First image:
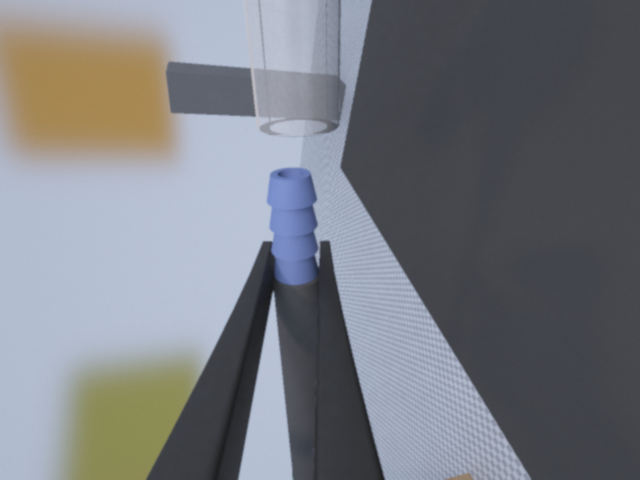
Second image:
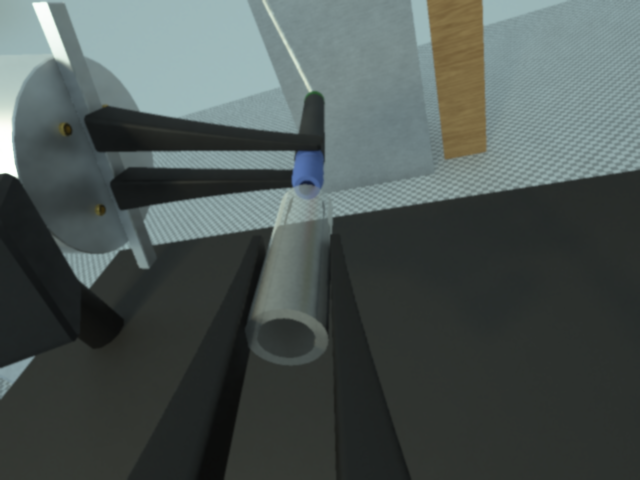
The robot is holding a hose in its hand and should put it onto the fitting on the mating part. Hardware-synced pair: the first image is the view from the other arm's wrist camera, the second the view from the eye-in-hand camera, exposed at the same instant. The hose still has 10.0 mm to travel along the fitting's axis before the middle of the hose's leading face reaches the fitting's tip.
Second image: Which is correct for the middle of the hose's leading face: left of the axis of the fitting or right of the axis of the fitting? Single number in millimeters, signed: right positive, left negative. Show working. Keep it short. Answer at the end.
Leading end at (306, 207), fitting at (307, 187)
Gap along the axis ≈ 10.0 mm
Pushed straight on, it lands at (307, 193)
Its miss has a component of 1.3 px right
Scale that way ≈ 2.88 px/mm
Offset = 1.3 / 2.88 = 0.5 mm
=> 0.5
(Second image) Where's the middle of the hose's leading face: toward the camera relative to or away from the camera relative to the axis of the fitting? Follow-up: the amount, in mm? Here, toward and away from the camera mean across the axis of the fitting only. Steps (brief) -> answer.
The second image: leading end at (306, 207), fitting at (307, 187)
The first image: leading end at (298, 126), fitting at (290, 173)
Let g be the gap along the axis, d the offset away from the second image's camera, and s the offset to the right in the second image
s ≈ 0.5 mm
In the second image it looks 6.4 mm out along the axis: 0.44 g + 0.9 d = 6.4
In the first image it looks 9.5 mm out along the axis: 0.95 g - 0.07 d + 0.3 s = 9.5
Solving: g = 10.0 mm, d = 2.2 mm
=> 2.2 mm away
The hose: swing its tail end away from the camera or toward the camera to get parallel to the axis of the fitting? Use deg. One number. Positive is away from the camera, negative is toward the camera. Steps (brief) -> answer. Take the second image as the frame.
If it were straight, the hose would be seen about 29° from end-on
It's seen about 30° from end-on
Its tail end leans 30 - 29 = 1° away from the camera, so its leading end points toward the camera
=> -1
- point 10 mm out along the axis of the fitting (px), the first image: (287, 126)
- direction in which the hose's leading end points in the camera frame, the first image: [0.02, 0.85, 0.52]
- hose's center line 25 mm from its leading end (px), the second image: (299, 253)
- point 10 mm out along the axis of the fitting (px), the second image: (305, 201)
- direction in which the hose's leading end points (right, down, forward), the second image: [0.05, -0.57, 0.82]
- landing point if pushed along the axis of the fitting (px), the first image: (300, 173)
